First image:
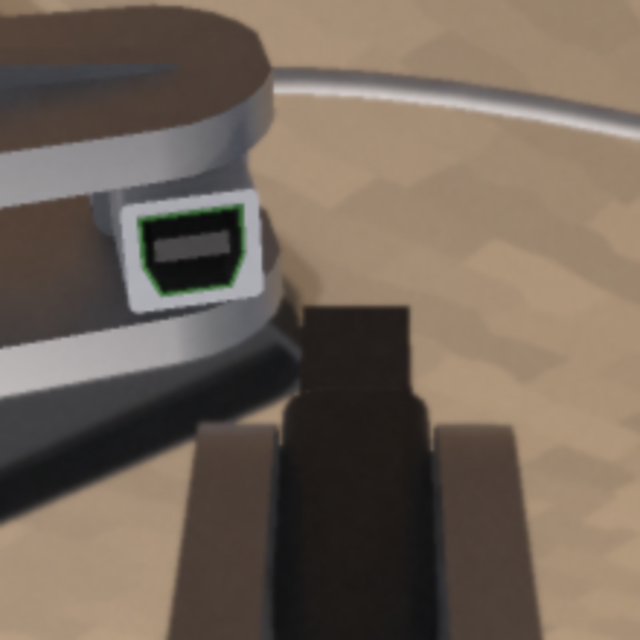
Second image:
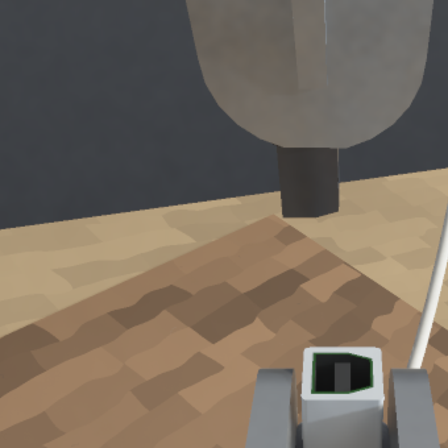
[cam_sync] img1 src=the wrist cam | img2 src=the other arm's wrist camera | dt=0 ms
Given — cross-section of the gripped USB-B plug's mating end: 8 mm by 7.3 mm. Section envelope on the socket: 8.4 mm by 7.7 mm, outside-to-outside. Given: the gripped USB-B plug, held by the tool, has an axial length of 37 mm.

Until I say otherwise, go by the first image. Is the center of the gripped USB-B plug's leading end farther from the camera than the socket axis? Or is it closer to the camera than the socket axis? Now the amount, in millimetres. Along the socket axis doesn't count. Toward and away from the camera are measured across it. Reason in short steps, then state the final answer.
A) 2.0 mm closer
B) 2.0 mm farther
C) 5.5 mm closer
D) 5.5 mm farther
The first image: leading end at (356, 343), socket at (193, 251)
The second image: leading end at (311, 199), socket at (342, 372)
Let g be the gap along the axis, d the offset away from the first image's camera, and s the offset to the right in the first image
s ≈ 10.2 mm
In the first image it looks 10.0 mm out along the axis: 0.56 g + 0.83 d - 0.05 s = 10.0
In the second image it looks 23.0 mm out along the axis: 0.79 g + 0.13 d + 0.6 s = 23.0
Solving: g = 21.7 mm, d = -2.0 mm
So: A
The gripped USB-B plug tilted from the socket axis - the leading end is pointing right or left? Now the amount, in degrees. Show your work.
Leading end at (356, 343)
30 mm back along its center line: (355, 617)
If it were straight, that would be at (459, 613)
The difference has a component of 100.1 px left
At about 15.79 px/mm, that's 100.1 / 15.79 = 6.3 mm
Its tail end leans asin(6.3 / 30) = 12° that way, so its leading end points right
So: right, 12 deg
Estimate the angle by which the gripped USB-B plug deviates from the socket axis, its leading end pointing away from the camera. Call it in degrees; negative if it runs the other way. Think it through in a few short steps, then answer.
If it were straight, the gripped USB-B plug would be seen about 38° from end-on
It's seen about 35° from end-on
Its tail end leans 38 - 35 = 3° closer to the camera, so its leading end points farther from the camera
So: 3
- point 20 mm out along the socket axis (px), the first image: (232, 390)
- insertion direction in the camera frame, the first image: [-0.23, -0.54, 0.81]
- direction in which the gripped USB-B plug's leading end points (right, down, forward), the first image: [-0.01, -0.54, 0.84]
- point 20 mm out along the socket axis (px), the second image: (342, 246)
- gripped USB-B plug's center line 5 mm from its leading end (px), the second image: (310, 169)
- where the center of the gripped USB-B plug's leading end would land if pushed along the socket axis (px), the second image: (314, 332)
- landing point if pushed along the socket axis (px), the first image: (300, 196)
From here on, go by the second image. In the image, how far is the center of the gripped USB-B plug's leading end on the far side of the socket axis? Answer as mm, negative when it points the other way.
9.6
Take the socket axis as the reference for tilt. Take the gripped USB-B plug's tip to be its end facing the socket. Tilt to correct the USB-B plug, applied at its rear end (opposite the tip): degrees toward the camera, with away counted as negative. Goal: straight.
-13°
